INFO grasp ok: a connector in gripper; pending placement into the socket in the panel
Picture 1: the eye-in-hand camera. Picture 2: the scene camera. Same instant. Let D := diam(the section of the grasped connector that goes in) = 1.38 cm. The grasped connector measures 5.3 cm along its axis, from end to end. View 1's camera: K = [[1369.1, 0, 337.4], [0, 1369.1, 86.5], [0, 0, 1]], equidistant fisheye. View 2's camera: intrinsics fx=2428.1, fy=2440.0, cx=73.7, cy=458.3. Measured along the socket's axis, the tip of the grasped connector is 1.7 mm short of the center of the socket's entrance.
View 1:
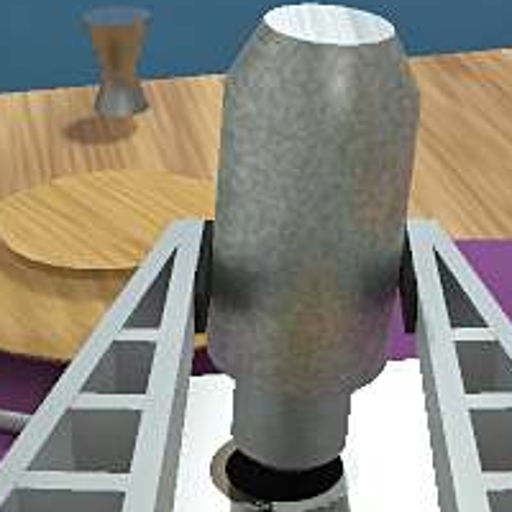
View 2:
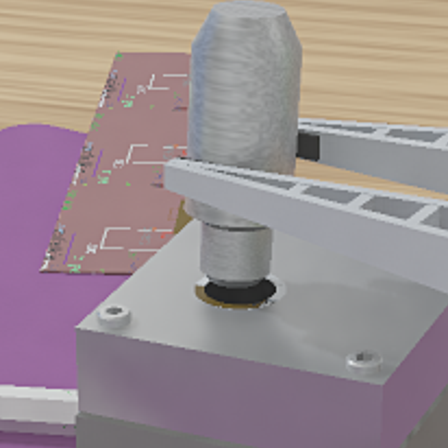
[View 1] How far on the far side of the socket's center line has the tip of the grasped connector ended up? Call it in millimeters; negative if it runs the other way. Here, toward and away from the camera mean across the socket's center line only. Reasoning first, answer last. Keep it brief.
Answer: View 1: tip at (287, 448), socket at (284, 467)
View 2: tip at (234, 279), socket at (240, 289)
Let g be the gap along the axis, d the offset away from view 1's camera, and s the offset to the right in view 1
s ≈ 0.4 mm
In view 1 it looks 2.2 mm out along the axis: 0.81 g + 0.58 d = 2.2
In view 2 it looks -1.1 mm across the axis (right is positive): -0.88 d + 0.48 s = -1.1
Solving: g = 1.7 mm, d = 1.5 mm
=> +1.5
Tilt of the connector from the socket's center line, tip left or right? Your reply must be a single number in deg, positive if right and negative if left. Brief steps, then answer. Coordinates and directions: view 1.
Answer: Tip at (287, 448)
50 mm back along its center line: (327, 49)
If it were straight, that would be at (279, 47)
The difference has a component of 47.7 px right
At about 9.65 px/mm, that's 47.7 / 9.65 = 4.9 mm
Its top leans asin(4.9 / 50) = 6° that way, so its tip points left
=> -6
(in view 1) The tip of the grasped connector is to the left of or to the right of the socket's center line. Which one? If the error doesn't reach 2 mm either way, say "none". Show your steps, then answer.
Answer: Tip at (287, 448), socket at (284, 467)
Gap along the axis ≈ 1.7 mm
Pushed straight in, it lands at (287, 460)
Its miss has a component of 3.3 px right
Scale that way ≈ 8.41 px/mm
Offset = 3.3 / 8.41 = 0.4 mm
=> none
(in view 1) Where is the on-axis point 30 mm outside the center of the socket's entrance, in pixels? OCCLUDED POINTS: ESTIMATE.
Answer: (279, 242)
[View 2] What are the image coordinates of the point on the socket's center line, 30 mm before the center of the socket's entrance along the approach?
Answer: (240, 143)
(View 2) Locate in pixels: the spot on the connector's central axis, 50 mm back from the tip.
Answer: (248, 24)
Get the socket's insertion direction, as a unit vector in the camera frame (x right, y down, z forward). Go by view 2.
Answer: [0.03, 0.87, 0.48]
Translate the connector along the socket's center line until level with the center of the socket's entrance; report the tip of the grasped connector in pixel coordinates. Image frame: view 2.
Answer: (234, 287)
